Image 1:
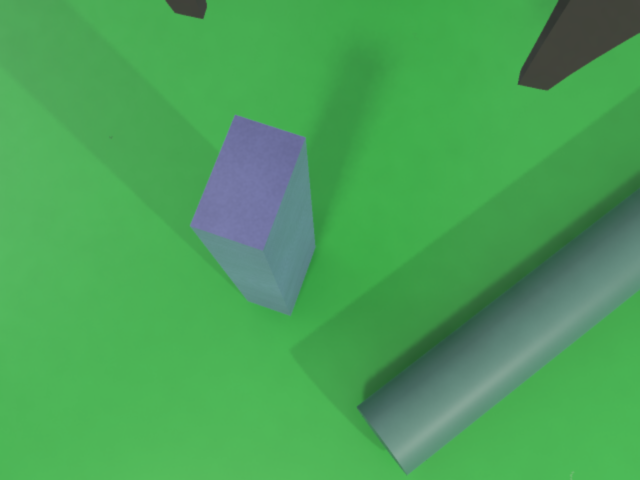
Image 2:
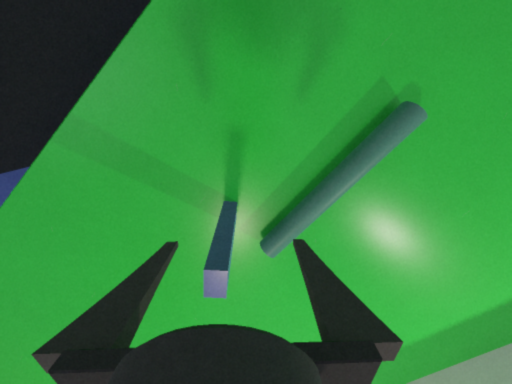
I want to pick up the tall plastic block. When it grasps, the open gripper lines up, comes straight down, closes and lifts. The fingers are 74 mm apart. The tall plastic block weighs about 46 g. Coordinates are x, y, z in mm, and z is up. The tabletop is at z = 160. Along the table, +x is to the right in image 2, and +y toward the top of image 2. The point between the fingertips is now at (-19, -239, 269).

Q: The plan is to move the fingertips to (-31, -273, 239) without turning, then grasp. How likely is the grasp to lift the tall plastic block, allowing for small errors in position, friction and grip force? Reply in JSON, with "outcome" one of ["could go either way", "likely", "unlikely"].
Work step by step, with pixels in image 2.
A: Open fingertips: (183, 252) and (268, 251)
Their height above the table: 79 mm
Way in: clear.
The fingers overlap it by 31 mm from their tips.
Width at the pads: 18 mm
Once gripped, the pads press on it about 5° from head-on.
Weight: about 46 g
Center of mass: (224, 237), 3 mm horizontally from the middle of where it's gripped
The pads can hold that.
Answer: {"outcome": "likely"}

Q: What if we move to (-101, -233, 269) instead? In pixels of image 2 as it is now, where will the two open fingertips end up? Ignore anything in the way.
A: (42, 238) and (163, 236)

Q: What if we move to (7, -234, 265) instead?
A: (218, 233) and (330, 231)
